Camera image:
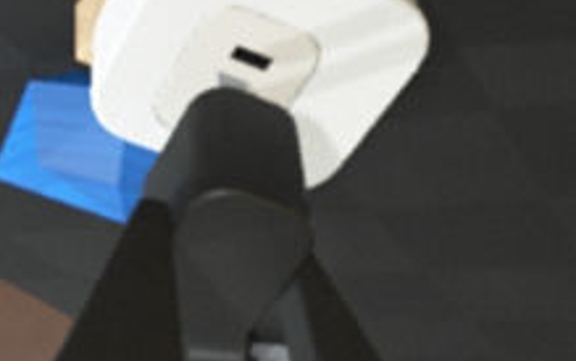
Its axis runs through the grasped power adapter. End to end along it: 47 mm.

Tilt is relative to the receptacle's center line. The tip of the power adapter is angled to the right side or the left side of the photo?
It is angled to the right side.

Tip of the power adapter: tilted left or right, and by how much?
Right by 3°

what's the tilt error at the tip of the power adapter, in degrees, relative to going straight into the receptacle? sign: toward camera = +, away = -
-4°

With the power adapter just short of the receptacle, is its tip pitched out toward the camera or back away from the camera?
Back away from the camera

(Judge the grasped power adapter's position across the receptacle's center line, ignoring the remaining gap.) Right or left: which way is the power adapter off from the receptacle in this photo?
It's off to the left.

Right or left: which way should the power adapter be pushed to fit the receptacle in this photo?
It should be pushed to the right.

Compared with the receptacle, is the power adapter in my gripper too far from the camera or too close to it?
It's too far from the camera.

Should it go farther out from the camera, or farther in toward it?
Farther in toward the camera, 2.7 mm.

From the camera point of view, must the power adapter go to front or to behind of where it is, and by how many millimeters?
To front, 2.7 mm
